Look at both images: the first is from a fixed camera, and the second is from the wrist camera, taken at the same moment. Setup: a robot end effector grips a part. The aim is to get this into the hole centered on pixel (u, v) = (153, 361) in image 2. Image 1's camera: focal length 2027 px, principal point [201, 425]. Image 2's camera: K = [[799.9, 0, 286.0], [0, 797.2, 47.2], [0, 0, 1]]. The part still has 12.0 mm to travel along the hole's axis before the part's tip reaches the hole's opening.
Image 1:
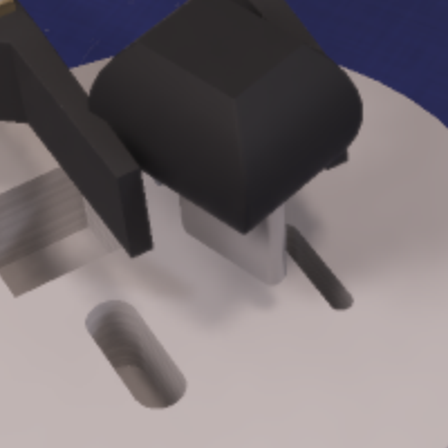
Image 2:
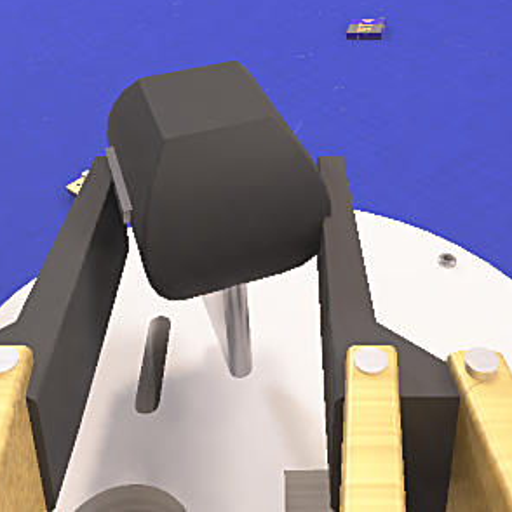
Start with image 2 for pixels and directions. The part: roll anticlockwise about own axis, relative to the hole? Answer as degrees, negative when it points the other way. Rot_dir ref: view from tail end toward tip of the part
18

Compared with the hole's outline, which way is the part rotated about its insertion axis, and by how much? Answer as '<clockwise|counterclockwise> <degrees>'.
counterclockwise 18
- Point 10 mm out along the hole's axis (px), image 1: [311, 235]

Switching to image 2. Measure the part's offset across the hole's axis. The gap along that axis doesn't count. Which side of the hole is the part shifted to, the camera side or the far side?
The camera side, 5.8 mm.

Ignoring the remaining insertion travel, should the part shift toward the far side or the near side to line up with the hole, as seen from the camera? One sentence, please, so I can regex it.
It should shift toward the far side.
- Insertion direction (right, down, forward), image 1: [0.09, 0.60, 0.80]
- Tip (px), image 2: [226, 331]
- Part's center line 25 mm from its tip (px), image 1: [228, 167]

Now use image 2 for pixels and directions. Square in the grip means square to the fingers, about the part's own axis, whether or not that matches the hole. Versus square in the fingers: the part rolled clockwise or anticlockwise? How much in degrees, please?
20° anticlockwise
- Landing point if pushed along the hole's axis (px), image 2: [227, 372]

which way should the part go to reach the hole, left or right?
left

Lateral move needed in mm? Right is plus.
-16.2 mm
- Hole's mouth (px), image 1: [313, 266]
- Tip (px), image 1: [233, 252]
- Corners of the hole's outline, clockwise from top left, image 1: [270, 231], [291, 221], [357, 302], [336, 313]
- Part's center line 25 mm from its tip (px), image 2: [217, 239]
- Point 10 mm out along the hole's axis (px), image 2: [150, 328]
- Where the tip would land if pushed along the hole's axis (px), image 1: [237, 289]
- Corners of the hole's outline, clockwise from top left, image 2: [150, 317], [172, 316], [158, 412], [132, 413]
